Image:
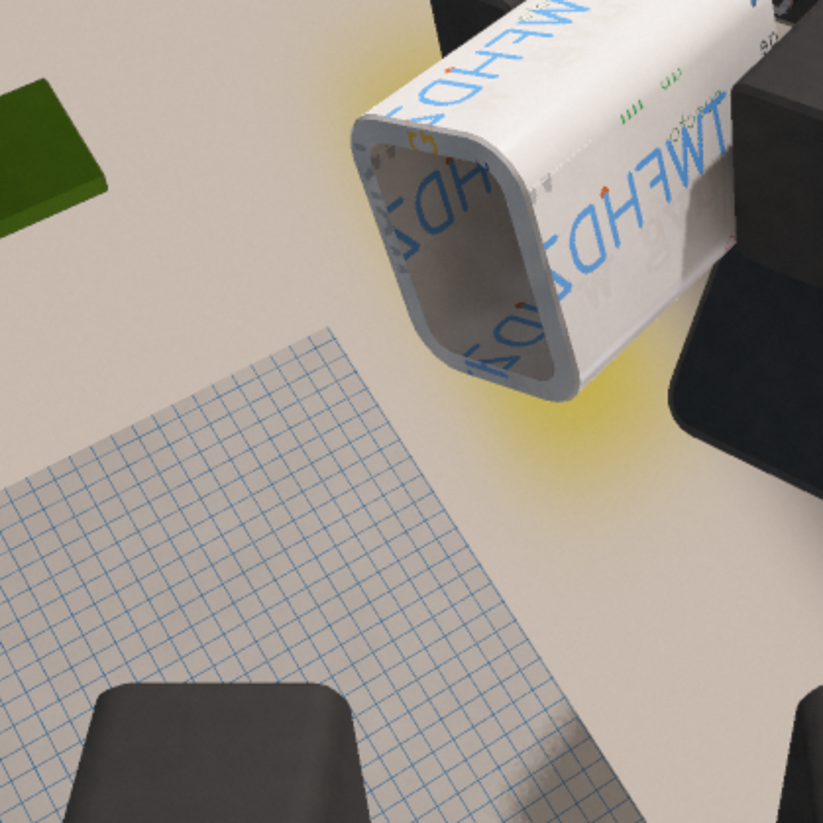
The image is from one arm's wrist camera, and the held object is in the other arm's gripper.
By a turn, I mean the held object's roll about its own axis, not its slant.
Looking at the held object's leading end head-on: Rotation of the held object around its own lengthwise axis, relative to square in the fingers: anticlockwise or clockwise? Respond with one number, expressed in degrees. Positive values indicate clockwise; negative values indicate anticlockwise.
-12
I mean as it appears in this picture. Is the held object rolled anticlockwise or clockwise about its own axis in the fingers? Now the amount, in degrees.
anticlockwise, 12°
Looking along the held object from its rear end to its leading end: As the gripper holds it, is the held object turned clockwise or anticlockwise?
clockwise
